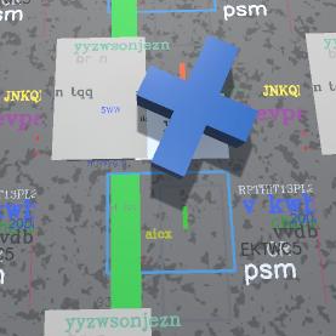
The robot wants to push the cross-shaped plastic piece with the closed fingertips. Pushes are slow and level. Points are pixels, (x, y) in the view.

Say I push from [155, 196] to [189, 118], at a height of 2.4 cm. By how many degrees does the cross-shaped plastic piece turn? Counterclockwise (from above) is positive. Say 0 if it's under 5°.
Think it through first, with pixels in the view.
In the view, it goes mostly up.
The center of mass is at [194, 107].
The push's line passes through the center of mass.
Pushing up, through the center of mass, slides it with almost no turn.
Answer: 0
